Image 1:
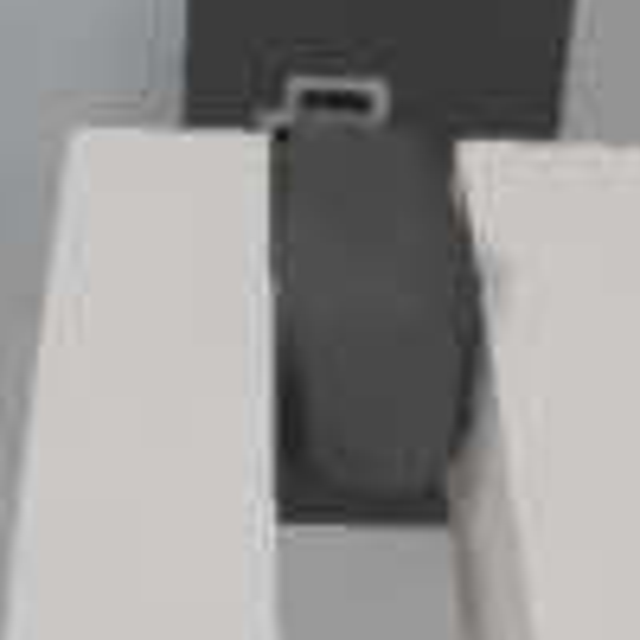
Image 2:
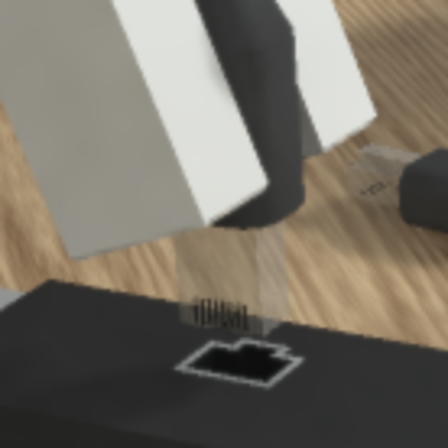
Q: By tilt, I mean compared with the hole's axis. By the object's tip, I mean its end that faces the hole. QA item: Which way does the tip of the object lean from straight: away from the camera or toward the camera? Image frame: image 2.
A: The tip leans 1.7° toward the camera.
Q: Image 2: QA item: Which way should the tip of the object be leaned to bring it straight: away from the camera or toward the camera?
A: The tip should be leaned 1.7° away from the camera.
